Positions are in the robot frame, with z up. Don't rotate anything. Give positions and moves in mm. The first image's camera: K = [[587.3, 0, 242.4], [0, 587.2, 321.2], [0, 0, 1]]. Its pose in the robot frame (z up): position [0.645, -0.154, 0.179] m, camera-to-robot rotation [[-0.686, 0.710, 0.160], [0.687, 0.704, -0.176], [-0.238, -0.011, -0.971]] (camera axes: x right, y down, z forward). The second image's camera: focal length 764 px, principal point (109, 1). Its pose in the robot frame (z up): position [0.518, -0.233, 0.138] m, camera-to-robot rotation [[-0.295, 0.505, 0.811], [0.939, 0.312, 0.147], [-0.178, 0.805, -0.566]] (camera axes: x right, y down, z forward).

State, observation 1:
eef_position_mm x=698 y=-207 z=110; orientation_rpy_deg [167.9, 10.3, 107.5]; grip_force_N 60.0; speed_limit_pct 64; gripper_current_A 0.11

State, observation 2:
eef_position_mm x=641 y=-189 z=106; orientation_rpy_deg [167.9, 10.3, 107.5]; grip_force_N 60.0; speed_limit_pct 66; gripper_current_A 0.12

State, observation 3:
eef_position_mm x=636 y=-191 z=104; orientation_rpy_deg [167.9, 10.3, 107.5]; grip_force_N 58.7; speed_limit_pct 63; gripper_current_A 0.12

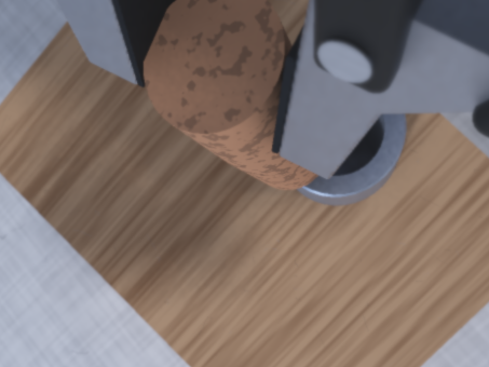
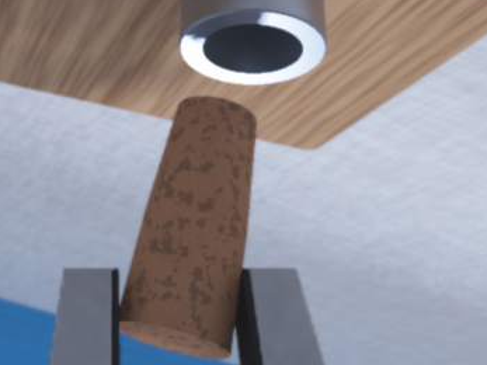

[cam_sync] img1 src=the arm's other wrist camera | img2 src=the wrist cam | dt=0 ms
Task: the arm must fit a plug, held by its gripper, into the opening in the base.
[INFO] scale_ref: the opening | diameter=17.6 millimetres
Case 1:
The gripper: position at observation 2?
x=641 y=-189 z=106
